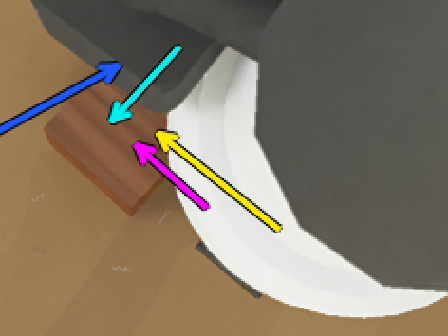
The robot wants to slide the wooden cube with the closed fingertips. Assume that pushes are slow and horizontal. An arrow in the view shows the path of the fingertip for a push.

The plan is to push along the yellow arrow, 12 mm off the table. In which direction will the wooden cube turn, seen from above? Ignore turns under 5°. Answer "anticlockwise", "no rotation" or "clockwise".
anticlockwise
